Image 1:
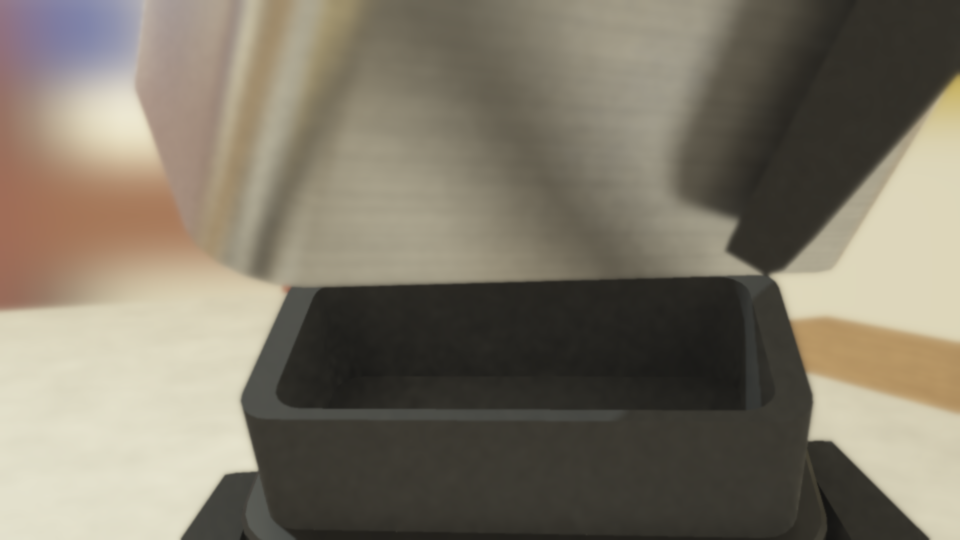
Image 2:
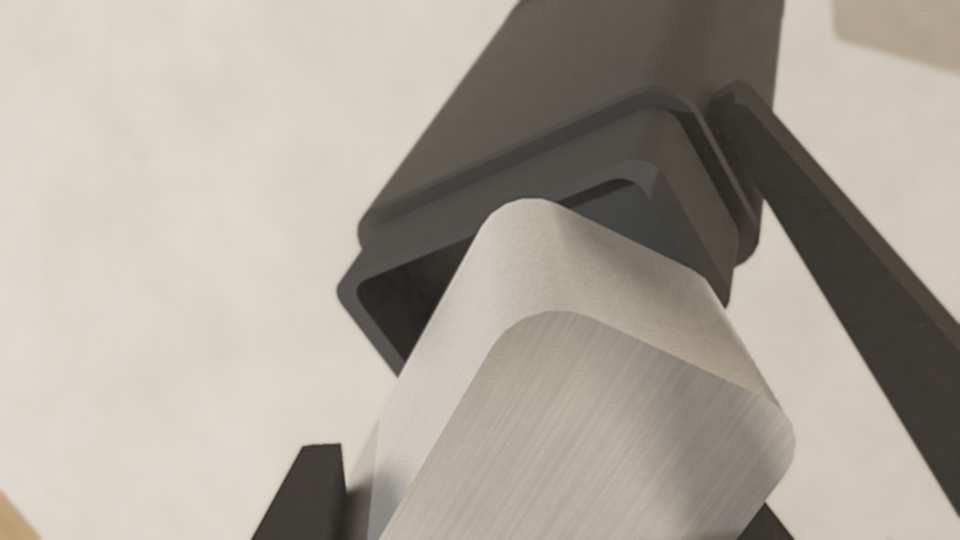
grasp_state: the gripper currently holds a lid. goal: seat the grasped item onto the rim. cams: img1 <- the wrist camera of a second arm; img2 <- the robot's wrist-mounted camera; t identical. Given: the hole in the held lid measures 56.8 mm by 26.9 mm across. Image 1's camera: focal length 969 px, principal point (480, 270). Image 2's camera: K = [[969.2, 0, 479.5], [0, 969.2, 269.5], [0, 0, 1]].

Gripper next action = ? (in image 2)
Swing the lid's rear end 14 degrees left and 17 degrees away from the camera, pivoting on its leading end. Roll it 31 degrees clockwise, as seen from its rear end. Move the lid 5 mm left and 4 mm towards the camera. Then slide it straight on.

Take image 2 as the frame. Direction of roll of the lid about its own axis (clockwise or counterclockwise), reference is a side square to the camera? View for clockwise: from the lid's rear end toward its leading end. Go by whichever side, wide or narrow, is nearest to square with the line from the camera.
Clockwise

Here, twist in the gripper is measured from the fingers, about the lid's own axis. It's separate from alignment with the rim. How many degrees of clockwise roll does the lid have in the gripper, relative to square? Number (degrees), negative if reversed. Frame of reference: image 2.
29
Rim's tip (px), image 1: (522, 337)
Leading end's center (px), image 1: (514, 171)
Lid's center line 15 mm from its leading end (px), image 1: (575, 12)
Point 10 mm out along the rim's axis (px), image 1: (518, 257)
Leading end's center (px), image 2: (503, 435)
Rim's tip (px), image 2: (519, 296)
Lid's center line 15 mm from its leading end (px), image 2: (510, 508)
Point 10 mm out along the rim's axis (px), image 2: (500, 339)
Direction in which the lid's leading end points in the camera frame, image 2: [-0.03, -0.40, 0.92]
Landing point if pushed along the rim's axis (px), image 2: (544, 327)
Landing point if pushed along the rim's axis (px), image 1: (525, 374)
